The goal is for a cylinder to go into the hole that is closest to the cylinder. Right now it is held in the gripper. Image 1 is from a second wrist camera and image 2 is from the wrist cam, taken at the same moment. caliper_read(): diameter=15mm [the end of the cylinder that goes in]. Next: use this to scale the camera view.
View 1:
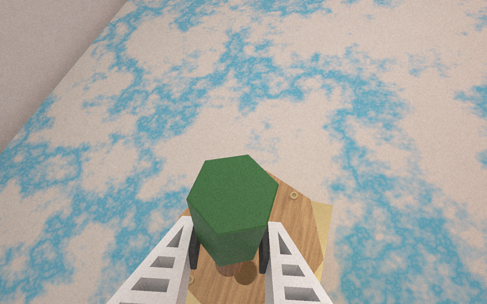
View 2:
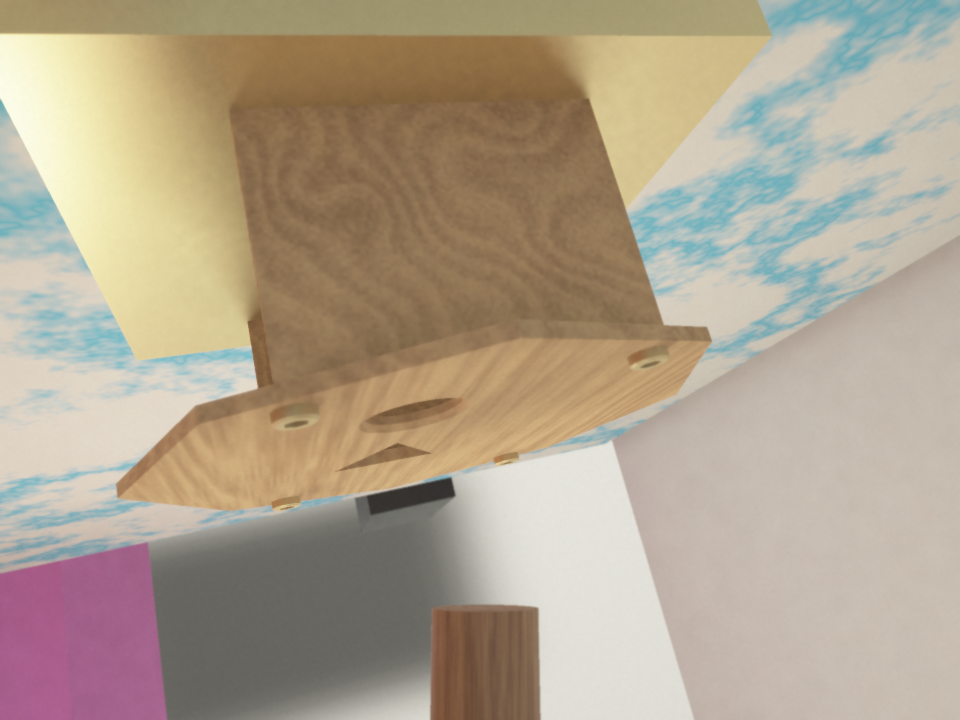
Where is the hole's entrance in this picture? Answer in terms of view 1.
(244, 271)
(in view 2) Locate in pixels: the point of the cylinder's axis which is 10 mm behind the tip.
(485, 684)
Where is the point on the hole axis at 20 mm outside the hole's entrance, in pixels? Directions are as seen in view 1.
(238, 265)
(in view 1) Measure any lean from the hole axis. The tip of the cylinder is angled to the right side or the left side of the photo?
It is angled to the left side.
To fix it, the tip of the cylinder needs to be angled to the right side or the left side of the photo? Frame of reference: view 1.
It needs to be angled to the right side.
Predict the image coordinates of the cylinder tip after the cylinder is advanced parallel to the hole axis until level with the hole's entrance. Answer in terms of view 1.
(238, 271)
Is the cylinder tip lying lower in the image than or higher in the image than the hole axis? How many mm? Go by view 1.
0 mm
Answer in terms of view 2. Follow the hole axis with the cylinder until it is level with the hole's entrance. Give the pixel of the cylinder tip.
(440, 410)
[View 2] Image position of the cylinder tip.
(485, 607)
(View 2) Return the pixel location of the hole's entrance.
(415, 416)
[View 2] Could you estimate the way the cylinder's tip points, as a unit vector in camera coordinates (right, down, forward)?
[0.00, -0.96, 0.27]
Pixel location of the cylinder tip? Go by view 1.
(228, 261)
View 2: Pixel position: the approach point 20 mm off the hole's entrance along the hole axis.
(444, 548)
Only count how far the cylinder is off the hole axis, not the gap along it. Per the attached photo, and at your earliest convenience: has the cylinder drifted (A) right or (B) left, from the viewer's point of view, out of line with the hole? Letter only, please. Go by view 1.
B
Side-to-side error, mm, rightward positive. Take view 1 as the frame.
-4 mm
